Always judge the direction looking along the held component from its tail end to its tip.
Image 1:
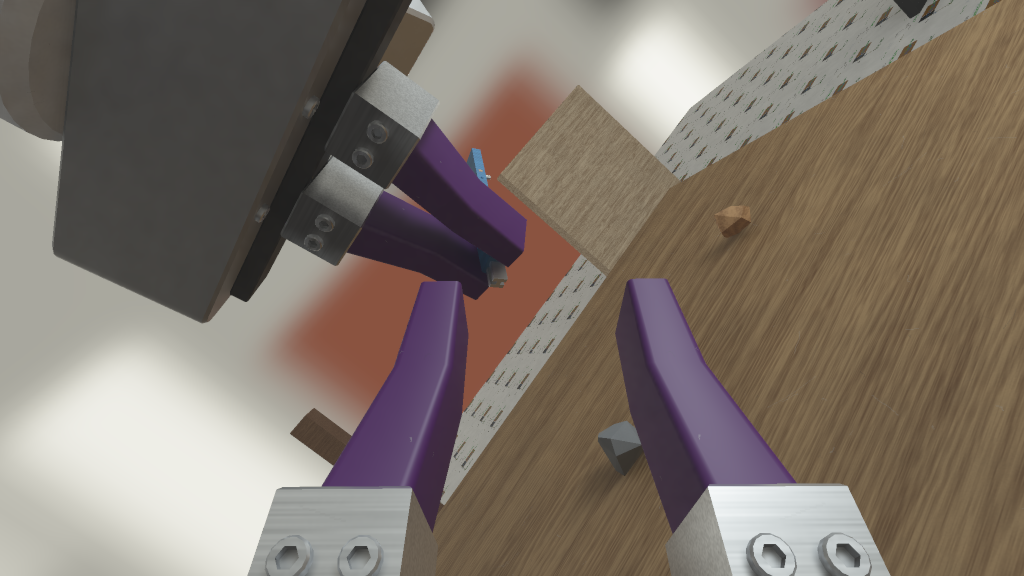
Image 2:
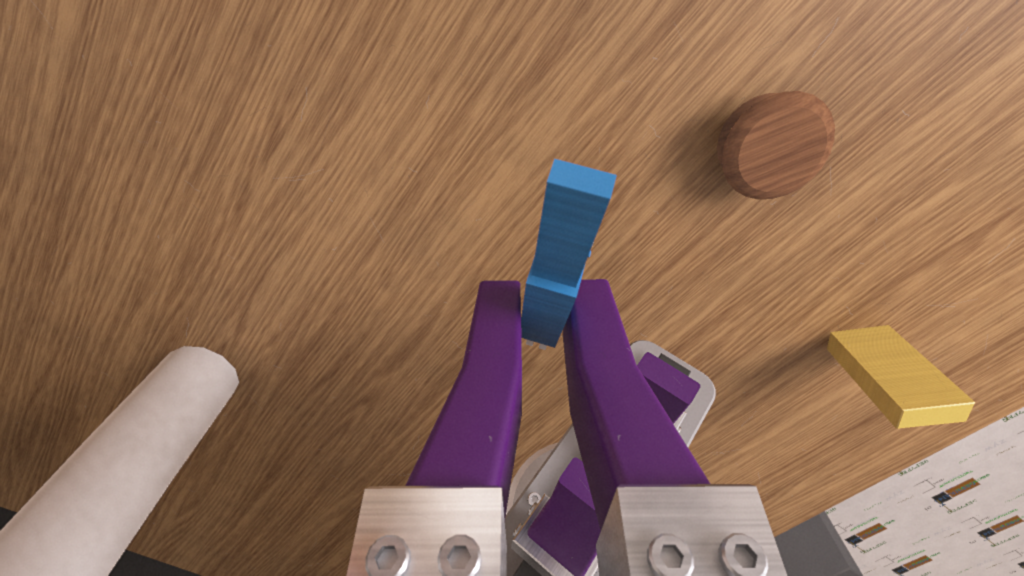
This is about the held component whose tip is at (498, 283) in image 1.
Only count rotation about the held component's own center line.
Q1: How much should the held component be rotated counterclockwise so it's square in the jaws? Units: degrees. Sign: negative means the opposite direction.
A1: +17.2

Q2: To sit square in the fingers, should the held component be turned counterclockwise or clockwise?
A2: Counterclockwise
